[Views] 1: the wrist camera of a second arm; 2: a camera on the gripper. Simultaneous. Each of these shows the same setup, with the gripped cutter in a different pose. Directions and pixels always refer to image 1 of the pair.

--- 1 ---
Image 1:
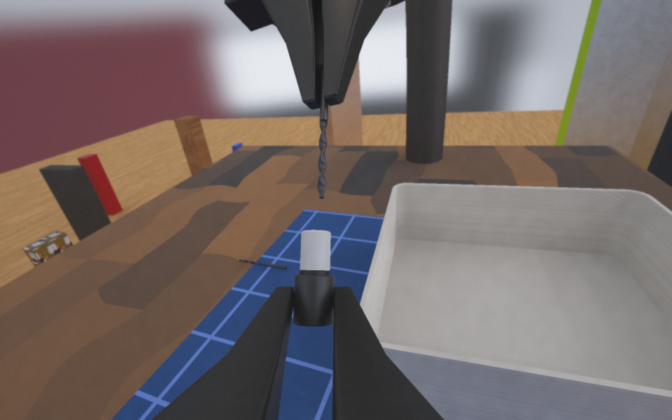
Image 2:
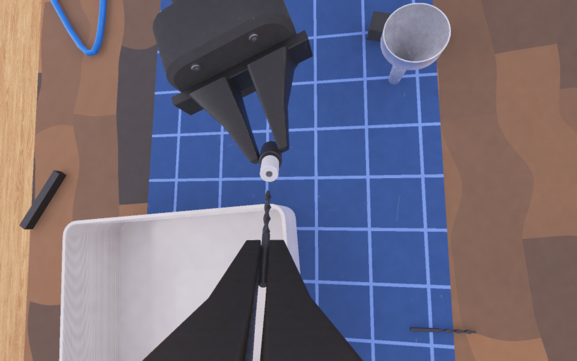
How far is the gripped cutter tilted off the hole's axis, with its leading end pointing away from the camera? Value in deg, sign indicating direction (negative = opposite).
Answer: -2
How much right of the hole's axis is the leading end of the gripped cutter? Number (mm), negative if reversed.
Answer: 1
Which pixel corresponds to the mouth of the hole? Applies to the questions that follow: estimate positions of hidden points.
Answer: [316, 231]

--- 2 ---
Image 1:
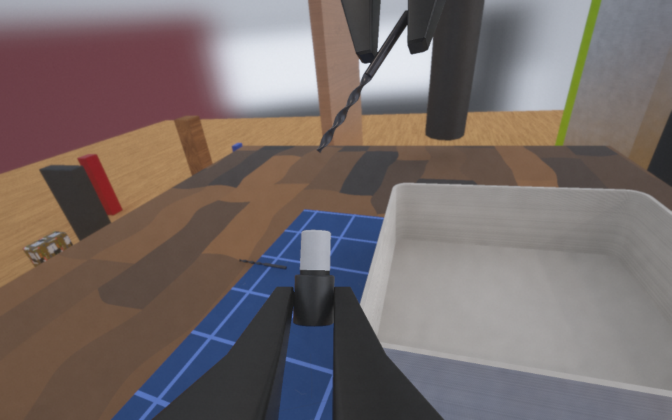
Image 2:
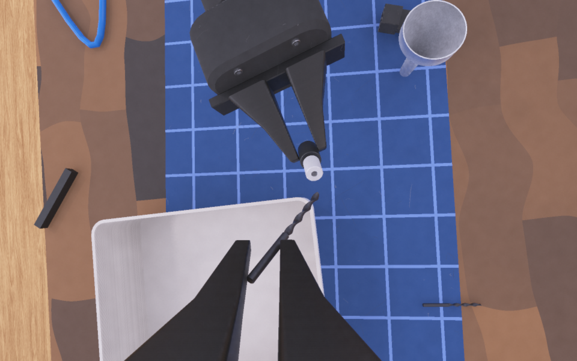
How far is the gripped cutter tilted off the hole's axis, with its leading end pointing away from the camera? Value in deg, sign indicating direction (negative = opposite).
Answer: 16
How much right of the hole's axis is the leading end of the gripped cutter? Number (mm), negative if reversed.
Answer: 0
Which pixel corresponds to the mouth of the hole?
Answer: [316, 231]
